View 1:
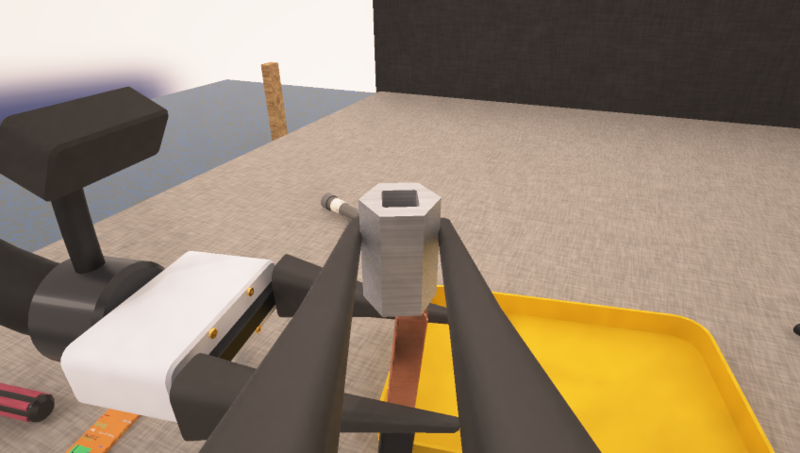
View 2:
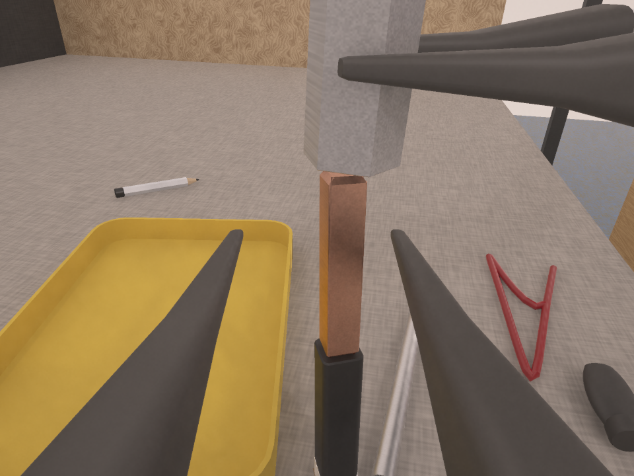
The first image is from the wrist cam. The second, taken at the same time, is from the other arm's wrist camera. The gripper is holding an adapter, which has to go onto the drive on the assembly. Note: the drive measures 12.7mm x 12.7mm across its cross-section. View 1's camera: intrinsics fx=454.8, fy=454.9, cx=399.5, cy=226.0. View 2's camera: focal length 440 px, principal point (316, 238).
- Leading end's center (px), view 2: (350, 160)
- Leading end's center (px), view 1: (400, 295)
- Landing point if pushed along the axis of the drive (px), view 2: (350, 177)
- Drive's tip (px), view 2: (342, 172)
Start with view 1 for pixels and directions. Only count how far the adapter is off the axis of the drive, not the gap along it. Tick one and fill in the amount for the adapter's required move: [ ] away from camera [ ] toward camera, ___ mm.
Away from camera, 1 mm
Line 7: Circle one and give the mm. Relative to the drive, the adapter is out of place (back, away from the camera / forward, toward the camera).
Forward, toward the camera, 1 mm
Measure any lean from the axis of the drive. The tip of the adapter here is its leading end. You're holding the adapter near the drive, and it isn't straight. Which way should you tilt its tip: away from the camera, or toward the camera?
toward
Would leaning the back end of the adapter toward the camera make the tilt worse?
Yes
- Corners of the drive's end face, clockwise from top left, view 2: (323, 169), (353, 166), (363, 175), (331, 178)
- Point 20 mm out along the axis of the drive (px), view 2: (344, 107)
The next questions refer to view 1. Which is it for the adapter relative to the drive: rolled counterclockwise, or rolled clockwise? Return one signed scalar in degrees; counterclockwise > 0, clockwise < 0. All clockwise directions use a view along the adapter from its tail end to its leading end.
2
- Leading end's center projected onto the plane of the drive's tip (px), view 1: (398, 305)
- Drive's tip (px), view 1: (412, 305)
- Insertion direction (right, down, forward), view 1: [-0.09, 0.87, 0.48]
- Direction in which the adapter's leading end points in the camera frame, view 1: [0.00, 0.86, 0.51]
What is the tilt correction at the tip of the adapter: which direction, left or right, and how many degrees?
Left, 5°
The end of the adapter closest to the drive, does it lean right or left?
It leans right.
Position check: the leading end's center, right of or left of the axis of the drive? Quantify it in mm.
Left, 6 mm
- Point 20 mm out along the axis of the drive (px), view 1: (417, 265)
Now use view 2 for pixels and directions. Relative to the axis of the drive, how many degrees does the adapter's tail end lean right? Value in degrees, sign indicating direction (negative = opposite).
4
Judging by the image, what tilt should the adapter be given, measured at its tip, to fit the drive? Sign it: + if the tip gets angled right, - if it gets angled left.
4°
